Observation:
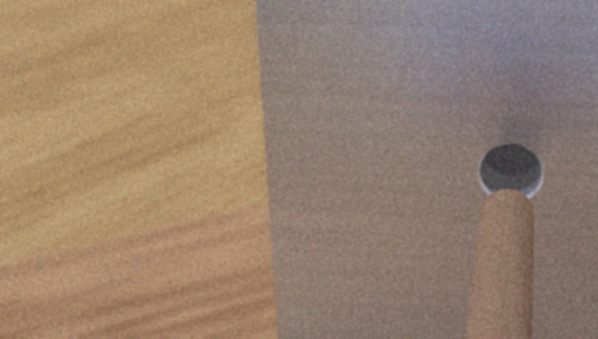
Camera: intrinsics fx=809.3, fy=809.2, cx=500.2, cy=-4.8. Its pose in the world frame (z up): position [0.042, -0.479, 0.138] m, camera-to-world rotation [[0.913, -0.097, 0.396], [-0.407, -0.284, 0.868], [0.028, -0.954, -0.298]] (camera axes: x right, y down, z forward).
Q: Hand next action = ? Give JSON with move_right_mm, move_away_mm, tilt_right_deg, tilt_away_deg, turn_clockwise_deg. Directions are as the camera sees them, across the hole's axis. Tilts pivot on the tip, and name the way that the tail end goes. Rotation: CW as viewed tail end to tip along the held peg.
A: {"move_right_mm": 0.0, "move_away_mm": 0.1, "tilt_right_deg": 0, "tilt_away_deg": 0, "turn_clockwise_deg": 0}
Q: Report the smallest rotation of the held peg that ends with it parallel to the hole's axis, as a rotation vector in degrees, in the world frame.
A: [0, 0, 0]
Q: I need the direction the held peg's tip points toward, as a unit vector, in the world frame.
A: [0.45, 0.89, 0.00]
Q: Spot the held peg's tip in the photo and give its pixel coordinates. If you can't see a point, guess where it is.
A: (507, 212)
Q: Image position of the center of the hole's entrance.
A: (510, 173)
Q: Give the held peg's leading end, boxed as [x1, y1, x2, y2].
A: [481, 189, 533, 235]
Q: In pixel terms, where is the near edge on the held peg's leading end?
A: (509, 189)
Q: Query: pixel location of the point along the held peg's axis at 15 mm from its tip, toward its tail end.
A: (499, 319)
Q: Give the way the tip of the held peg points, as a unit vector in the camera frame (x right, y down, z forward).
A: [0.05, -0.30, 0.95]
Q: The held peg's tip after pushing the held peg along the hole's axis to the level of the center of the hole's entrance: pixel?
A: (510, 172)
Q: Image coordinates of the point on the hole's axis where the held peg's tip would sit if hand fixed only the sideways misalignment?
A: (507, 213)
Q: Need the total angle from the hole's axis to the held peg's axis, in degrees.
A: 0°
